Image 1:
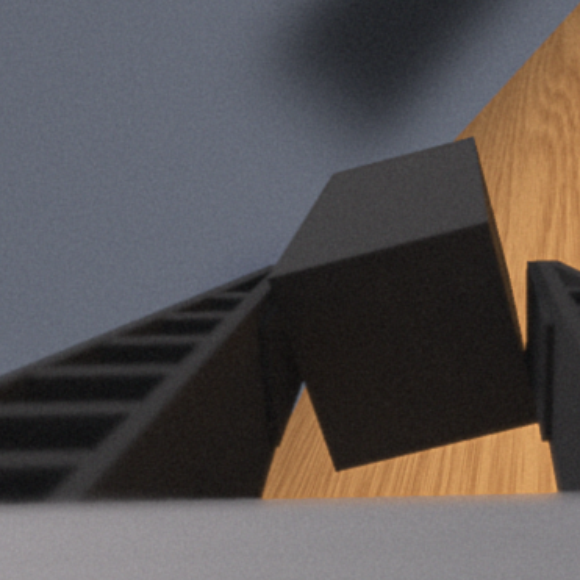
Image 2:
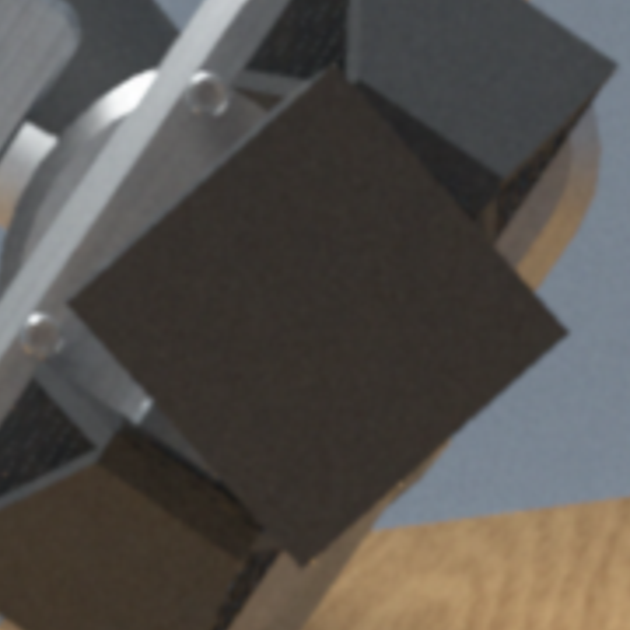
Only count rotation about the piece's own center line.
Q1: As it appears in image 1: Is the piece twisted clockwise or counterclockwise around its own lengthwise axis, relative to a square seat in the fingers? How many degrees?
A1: 14 degrees counterclockwise
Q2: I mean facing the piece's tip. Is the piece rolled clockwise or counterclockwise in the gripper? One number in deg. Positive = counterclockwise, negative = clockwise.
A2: -14
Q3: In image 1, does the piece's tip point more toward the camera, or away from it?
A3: away
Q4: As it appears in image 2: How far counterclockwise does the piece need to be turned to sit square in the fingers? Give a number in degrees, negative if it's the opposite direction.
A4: +14
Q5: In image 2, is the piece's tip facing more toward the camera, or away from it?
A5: toward
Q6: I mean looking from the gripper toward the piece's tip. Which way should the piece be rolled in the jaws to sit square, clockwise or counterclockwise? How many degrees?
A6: 14 degrees clockwise
